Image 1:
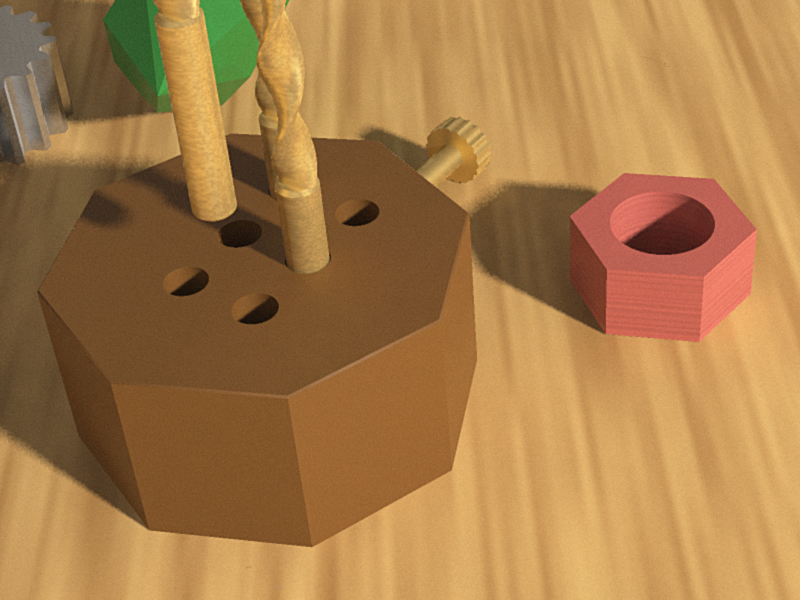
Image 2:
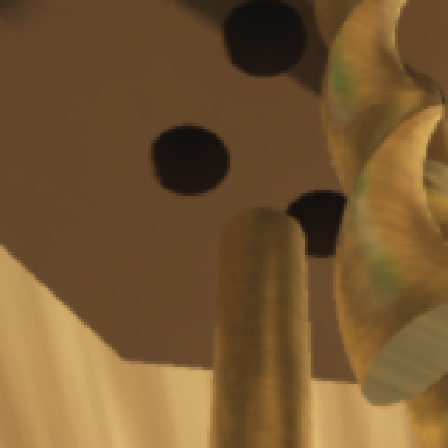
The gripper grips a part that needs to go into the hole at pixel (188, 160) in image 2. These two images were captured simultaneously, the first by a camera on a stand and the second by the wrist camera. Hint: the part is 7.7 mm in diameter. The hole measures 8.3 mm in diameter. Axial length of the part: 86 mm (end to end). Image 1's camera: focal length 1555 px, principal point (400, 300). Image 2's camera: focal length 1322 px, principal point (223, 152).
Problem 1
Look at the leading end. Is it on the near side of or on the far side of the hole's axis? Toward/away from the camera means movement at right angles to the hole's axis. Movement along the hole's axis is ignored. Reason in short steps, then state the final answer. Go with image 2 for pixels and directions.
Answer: Image 2: leading end at (262, 238), hole at (188, 160)
Image 1: leading end at (215, 210), hole at (185, 281)
Let g be the gap along the axis, d the offset away from image 2's camera, and s the offset to the right in image 2
s ≈ 7.4 mm
In image 2 it looks 6.3 mm out along the axis: 0.51 g + 0.86 d - 0.05 s = 6.3
In image 1 it looks 10.8 mm out along the axis: 0.79 g - 0.58 d - 0.22 s = 10.8
Solving: g = 14.9 mm, d = -1.1 mm
Final answer: near side
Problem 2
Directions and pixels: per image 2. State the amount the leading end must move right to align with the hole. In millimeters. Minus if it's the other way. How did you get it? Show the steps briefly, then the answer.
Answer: Leading end at (262, 238), hole at (188, 160)
Gap along the axis ≈ 15.1 mm
Pushed straight in, it lands at (262, 154)
Its miss has a component of 73.3 px right
Scale that way ≈ 9.96 px/mm
Offset = 73.3 / 9.96 = 7.4 mm
Final answer: -7.4
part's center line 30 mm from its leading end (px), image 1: (187, 59)
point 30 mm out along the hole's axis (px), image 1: (156, 141)
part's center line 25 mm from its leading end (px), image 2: (261, 427)
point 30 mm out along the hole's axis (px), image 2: (170, 348)
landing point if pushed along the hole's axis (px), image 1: (227, 278)
